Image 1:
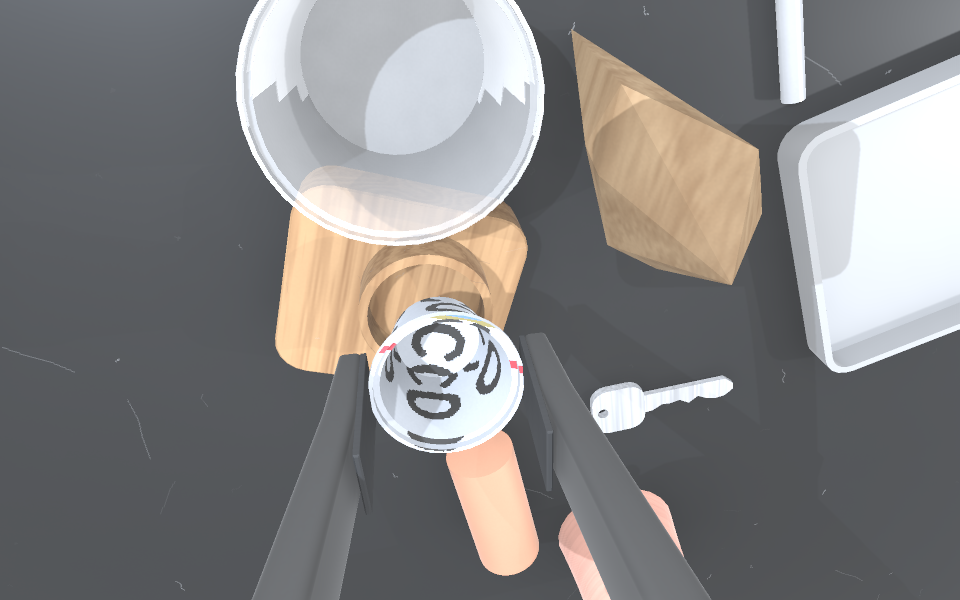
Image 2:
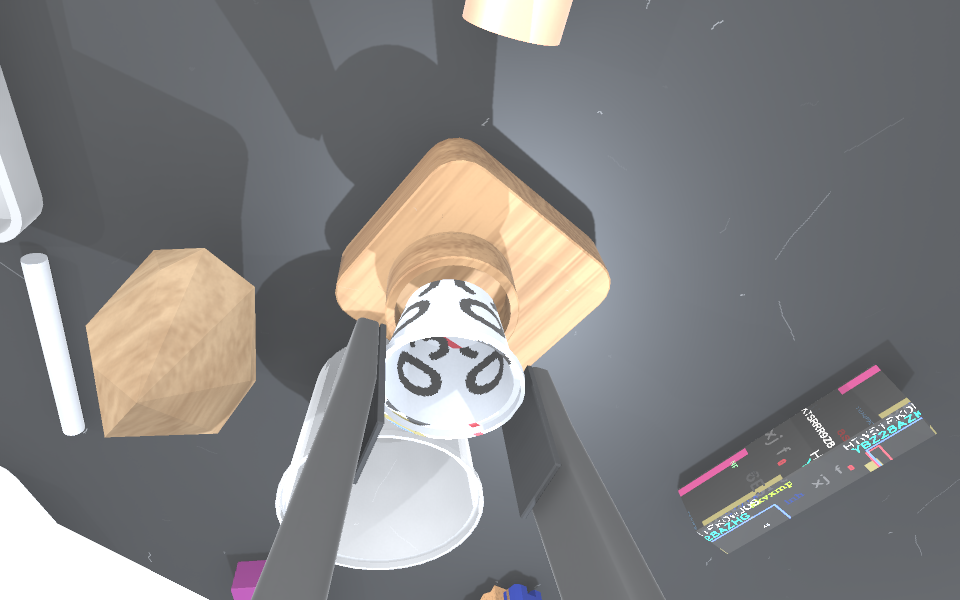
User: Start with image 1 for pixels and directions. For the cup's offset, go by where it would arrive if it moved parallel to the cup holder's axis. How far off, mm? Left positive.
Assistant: -2.3 mm
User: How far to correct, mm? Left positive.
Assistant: 2.3 mm
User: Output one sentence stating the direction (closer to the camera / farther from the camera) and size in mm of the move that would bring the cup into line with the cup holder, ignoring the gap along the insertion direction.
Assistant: Move it 3.5 mm closer to the camera.
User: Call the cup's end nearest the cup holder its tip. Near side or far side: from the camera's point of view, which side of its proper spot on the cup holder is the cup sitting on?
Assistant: Far side
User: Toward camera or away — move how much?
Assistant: 3.5 mm toward the camera.
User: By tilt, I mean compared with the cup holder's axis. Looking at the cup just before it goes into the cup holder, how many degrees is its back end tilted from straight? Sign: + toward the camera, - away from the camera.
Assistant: +7°
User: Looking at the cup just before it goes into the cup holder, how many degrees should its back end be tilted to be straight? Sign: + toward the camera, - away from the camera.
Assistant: -7°
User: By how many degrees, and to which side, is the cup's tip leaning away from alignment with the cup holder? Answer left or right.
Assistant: 2 degrees, left
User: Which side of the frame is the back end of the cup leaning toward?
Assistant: Right
